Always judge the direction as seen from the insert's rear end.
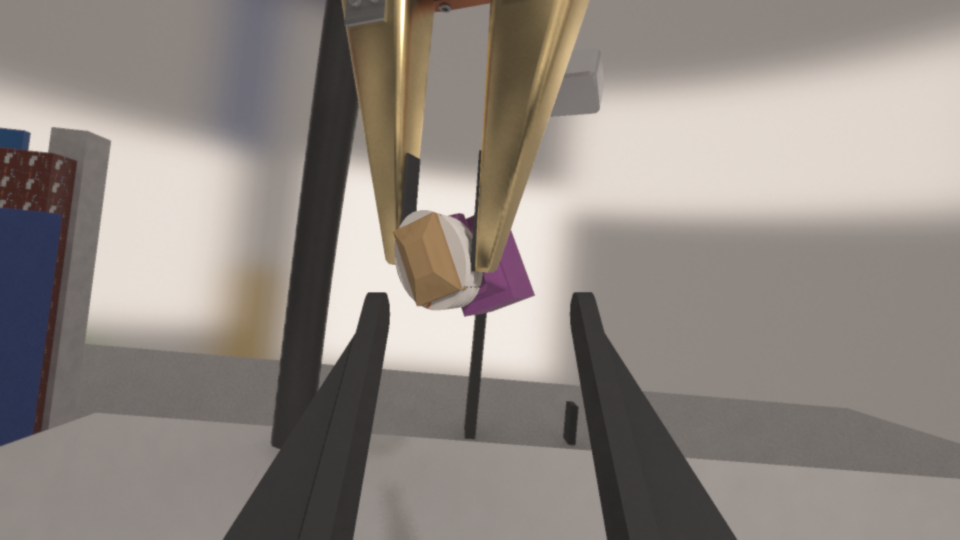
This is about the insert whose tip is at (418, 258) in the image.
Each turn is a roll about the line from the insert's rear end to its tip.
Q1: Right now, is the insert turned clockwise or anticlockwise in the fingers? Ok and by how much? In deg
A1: 25 deg clockwise

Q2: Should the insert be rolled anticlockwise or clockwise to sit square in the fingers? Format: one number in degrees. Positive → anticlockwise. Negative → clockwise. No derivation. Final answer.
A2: 25

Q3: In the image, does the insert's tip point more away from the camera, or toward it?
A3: toward
